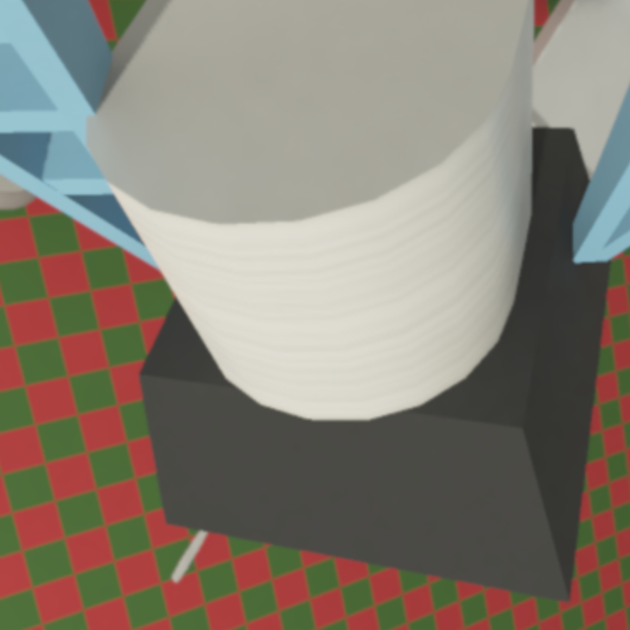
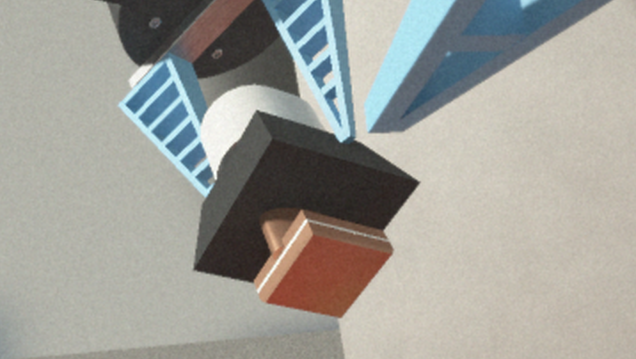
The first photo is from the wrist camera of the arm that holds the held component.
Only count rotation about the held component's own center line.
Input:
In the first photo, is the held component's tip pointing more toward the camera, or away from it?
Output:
away
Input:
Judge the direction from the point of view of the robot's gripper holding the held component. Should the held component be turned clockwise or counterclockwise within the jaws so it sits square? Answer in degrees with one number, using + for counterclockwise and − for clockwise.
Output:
15.0
